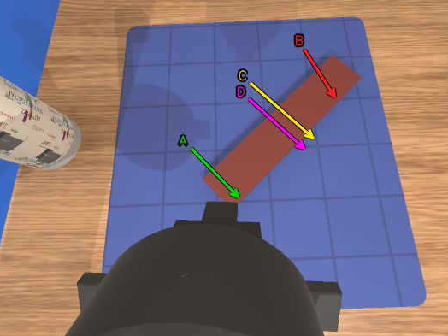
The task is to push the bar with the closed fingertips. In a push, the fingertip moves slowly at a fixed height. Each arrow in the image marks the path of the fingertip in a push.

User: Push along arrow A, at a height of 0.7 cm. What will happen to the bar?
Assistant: It slides, and turns counterclockwise by about 20° (seen from above).
